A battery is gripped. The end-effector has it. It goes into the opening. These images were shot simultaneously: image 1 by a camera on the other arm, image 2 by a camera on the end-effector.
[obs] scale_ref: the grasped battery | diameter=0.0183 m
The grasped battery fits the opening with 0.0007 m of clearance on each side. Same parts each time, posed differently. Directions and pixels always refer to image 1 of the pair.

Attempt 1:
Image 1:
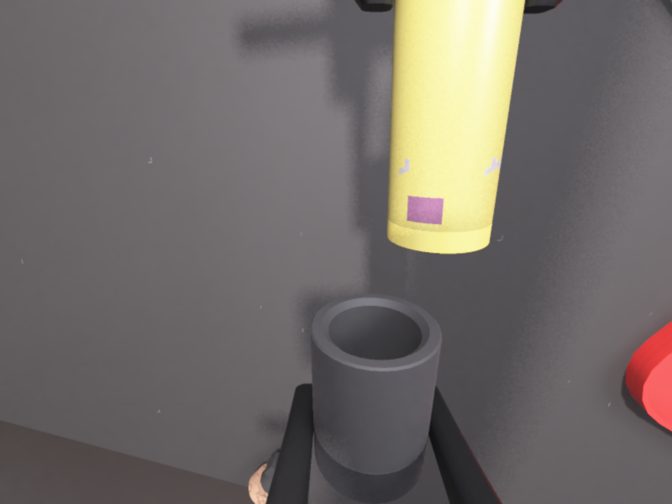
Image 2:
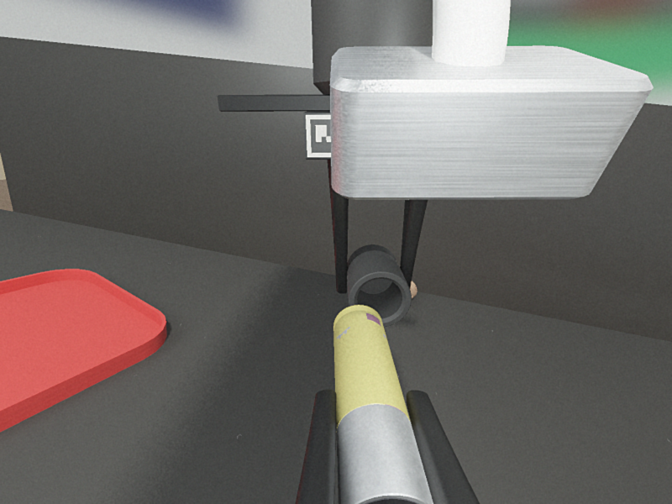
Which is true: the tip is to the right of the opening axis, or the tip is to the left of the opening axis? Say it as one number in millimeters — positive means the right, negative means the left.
+10
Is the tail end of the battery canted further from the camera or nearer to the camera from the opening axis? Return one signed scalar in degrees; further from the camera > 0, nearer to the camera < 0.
0
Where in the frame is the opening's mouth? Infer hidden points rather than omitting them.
(374, 324)
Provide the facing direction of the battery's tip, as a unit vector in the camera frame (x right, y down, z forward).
[0.03, 0.94, 0.35]

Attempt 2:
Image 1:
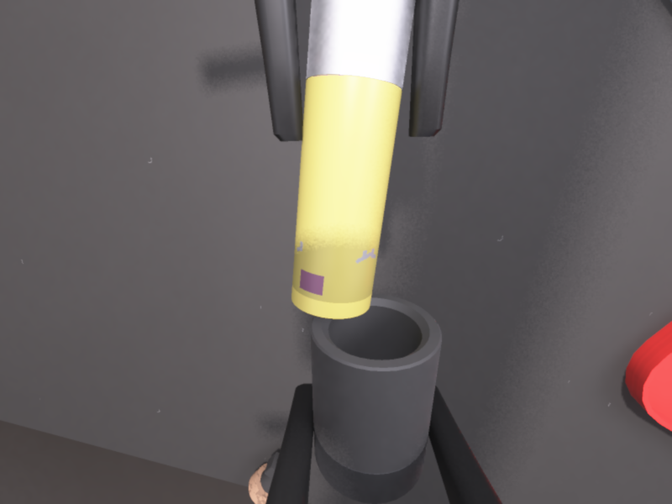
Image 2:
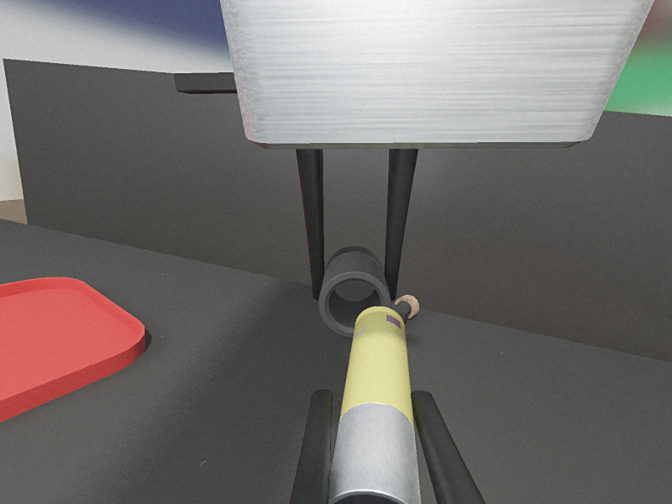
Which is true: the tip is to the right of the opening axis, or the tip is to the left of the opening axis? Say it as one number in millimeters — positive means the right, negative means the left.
-10
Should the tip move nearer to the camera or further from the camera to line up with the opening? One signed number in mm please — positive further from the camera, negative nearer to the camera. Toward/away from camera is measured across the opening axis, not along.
-7
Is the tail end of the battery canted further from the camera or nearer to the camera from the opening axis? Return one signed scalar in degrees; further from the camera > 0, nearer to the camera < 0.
+4
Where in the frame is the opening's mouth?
(374, 324)
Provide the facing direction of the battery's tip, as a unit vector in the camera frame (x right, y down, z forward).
[-0.10, 0.95, 0.29]

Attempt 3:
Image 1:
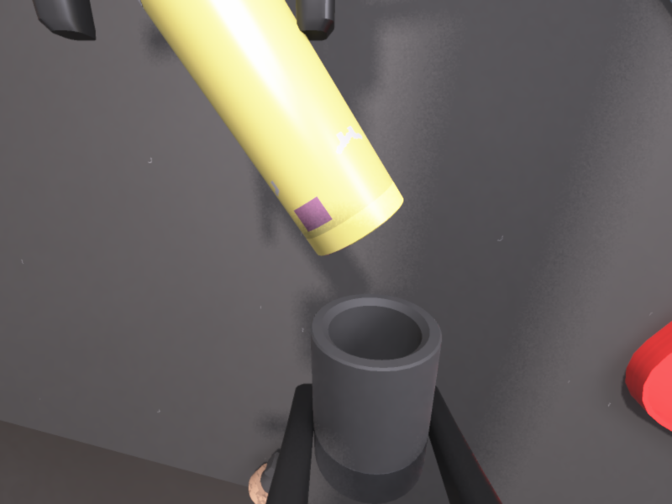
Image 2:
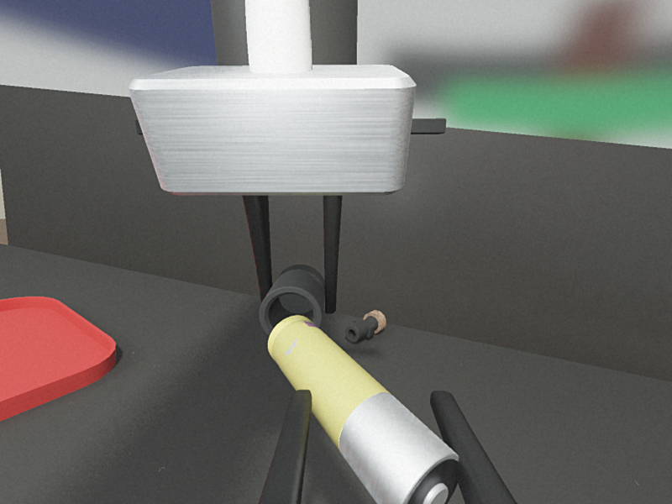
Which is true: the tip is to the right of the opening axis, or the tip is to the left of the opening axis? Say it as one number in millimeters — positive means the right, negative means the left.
-4
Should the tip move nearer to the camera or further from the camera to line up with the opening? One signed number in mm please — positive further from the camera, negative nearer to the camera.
+2
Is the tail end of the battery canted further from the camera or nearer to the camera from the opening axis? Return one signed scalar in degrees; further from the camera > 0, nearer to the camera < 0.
+1
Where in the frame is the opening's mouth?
(374, 324)
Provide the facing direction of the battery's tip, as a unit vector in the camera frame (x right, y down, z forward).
[0.55, 0.80, 0.23]

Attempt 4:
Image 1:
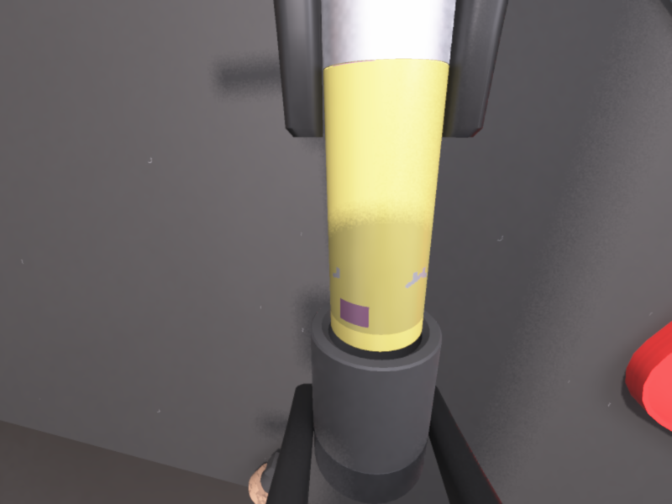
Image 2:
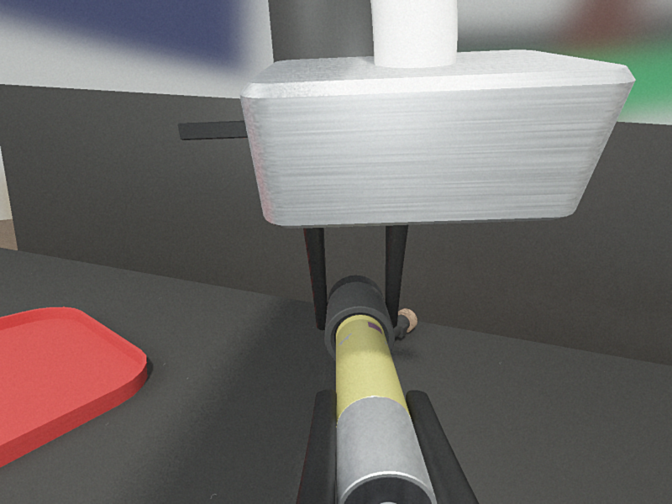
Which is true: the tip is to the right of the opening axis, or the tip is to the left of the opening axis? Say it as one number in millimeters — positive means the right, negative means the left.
0
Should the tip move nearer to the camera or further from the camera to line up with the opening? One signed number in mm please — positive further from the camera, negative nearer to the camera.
+2
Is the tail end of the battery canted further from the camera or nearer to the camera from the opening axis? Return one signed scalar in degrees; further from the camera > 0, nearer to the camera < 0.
-2
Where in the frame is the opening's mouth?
(374, 324)
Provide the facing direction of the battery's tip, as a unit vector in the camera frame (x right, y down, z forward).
[0.02, 0.92, 0.39]

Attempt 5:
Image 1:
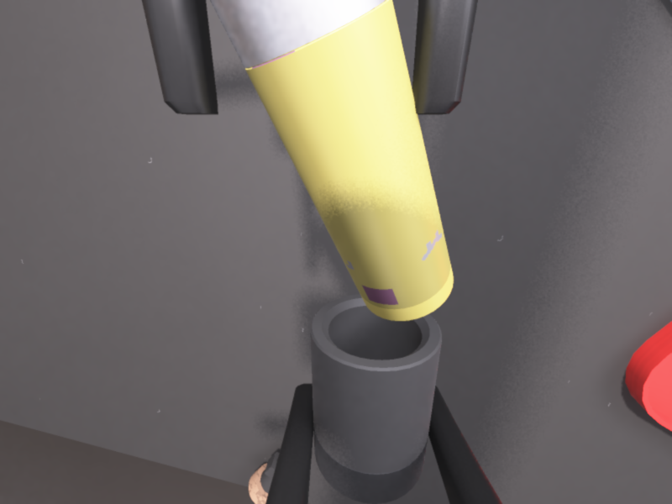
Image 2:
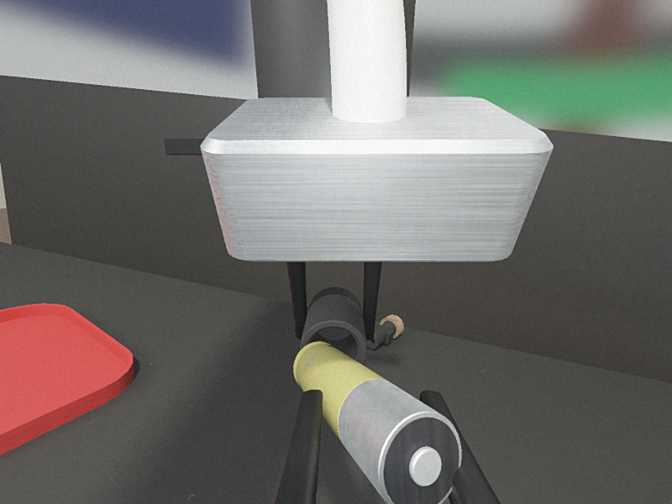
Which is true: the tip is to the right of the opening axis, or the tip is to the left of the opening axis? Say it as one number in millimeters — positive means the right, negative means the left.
+6
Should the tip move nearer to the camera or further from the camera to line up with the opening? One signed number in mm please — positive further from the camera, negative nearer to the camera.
-1
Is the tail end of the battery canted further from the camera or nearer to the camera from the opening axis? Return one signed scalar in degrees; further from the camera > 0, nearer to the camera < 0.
-23
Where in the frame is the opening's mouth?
(374, 324)
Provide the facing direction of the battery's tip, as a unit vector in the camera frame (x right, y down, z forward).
[0.37, 0.71, 0.60]

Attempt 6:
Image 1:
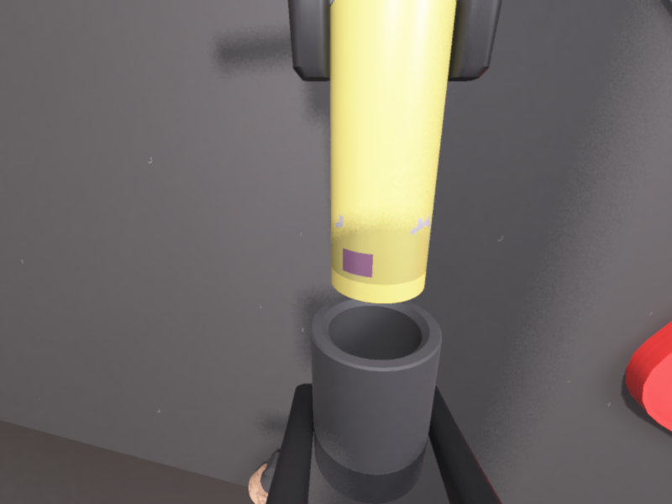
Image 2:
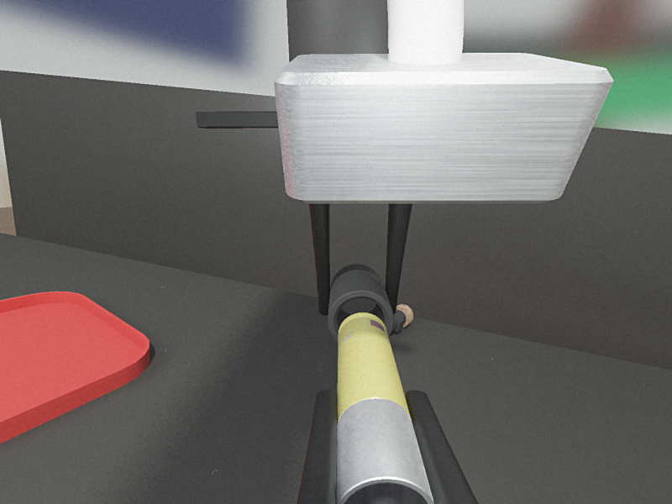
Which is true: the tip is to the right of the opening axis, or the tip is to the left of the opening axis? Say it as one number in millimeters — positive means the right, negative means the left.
0
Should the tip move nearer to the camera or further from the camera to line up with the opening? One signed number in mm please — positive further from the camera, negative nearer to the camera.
0
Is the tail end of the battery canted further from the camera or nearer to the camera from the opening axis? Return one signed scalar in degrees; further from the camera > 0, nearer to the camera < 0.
0
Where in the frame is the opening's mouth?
(374, 324)
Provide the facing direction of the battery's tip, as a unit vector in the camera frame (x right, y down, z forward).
[0.00, 0.93, 0.36]
